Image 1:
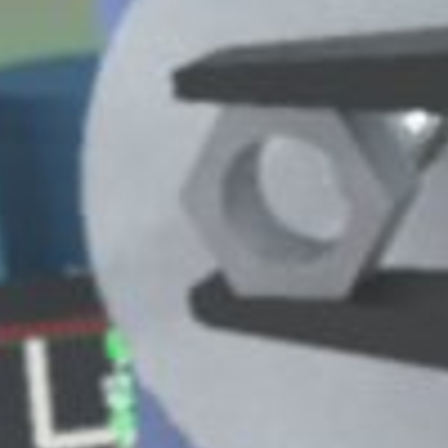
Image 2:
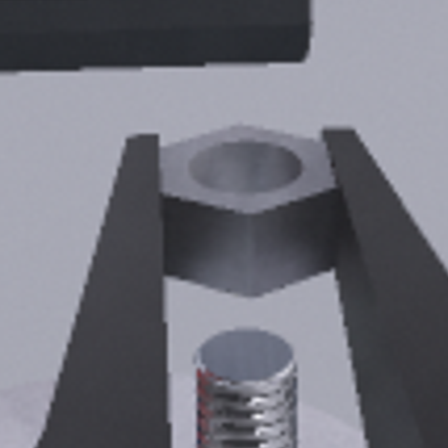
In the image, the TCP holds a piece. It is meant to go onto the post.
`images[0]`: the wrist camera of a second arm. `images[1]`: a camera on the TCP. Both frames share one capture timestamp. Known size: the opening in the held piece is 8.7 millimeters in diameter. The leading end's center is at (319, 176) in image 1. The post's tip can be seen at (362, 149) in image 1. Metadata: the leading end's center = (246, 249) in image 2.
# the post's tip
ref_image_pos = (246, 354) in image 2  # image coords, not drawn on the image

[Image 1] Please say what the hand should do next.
It's lined up and straight, so guide it straight on.
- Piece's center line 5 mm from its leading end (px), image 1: (293, 195)
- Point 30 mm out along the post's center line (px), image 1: (196, 264)
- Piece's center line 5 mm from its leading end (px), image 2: (245, 188)
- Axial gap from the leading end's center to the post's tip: 0.009 m
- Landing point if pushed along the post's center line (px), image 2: (247, 353)
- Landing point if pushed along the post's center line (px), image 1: (362, 147)
